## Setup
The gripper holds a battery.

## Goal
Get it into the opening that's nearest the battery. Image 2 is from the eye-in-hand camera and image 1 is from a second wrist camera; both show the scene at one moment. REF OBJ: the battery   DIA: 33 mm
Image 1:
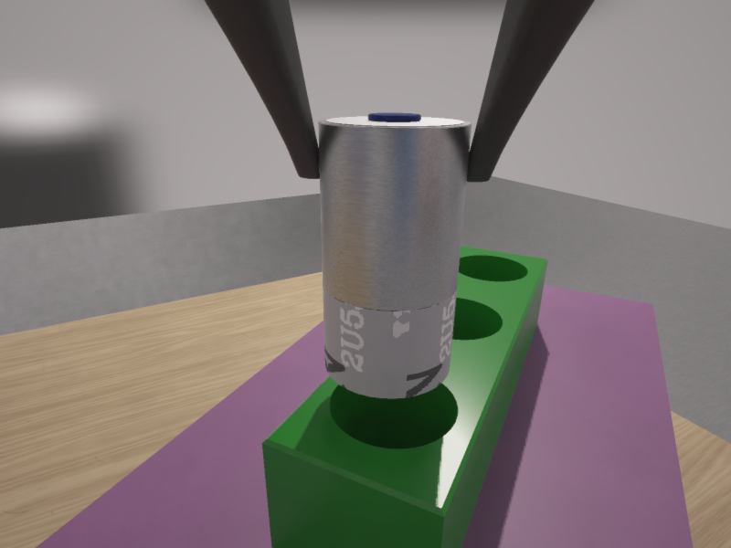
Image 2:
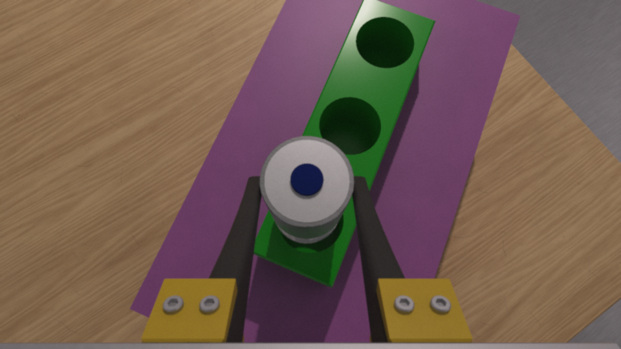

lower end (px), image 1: (387, 361)
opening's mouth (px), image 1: (393, 402)
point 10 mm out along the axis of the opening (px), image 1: (394, 371)
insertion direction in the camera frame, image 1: [-0.01, 0.93, 0.37]
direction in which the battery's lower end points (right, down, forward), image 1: [-0.01, 0.93, 0.37]
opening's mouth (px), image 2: (310, 219)
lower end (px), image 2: (306, 210)
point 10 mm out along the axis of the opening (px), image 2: (310, 216)
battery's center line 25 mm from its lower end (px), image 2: (306, 200)
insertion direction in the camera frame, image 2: [0.00, 0.25, 0.97]
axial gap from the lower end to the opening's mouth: 11.0 mm
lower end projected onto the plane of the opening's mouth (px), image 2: (306, 213)
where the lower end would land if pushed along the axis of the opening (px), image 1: (386, 395)
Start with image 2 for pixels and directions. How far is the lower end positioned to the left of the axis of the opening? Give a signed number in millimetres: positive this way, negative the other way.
2.1
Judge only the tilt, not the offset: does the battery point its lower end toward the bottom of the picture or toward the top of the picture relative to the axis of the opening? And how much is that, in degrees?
0 degrees
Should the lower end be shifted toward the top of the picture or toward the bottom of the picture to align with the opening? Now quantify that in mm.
3.0 mm down
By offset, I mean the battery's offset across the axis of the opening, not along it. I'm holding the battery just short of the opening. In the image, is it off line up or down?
up
